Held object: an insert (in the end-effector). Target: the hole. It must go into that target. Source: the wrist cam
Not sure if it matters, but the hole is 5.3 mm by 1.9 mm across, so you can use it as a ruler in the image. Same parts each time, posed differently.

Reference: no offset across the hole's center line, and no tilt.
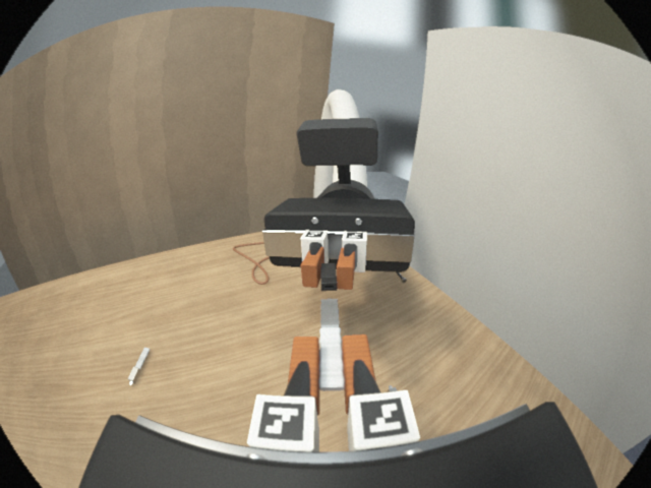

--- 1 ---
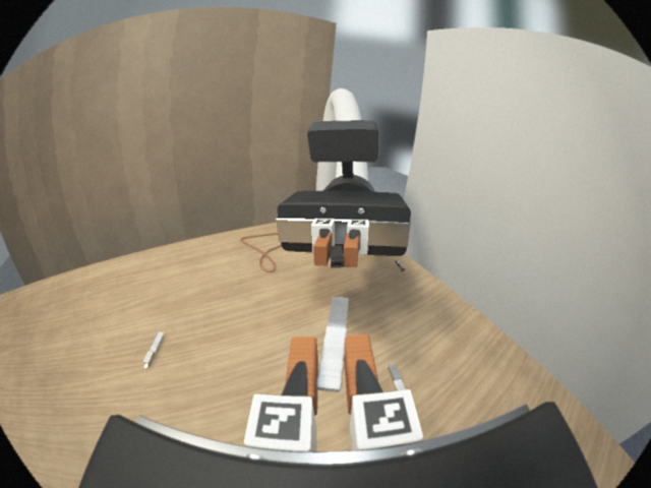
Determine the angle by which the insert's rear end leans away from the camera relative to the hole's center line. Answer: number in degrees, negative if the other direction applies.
0
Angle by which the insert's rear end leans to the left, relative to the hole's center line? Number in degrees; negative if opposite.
+8
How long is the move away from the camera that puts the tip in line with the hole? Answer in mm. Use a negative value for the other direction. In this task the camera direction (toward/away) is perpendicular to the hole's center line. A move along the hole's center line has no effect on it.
+2.2

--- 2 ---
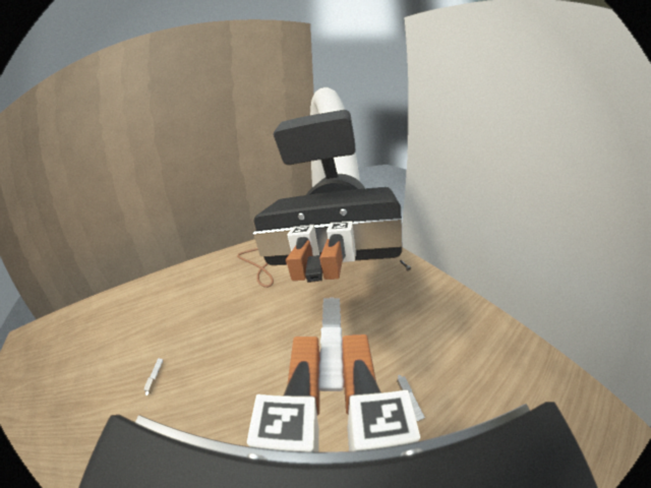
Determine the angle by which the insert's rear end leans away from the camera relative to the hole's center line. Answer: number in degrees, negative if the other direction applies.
+1
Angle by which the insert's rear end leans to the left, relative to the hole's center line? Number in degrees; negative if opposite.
+2
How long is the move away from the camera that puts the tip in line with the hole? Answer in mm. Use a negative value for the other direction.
-2.7
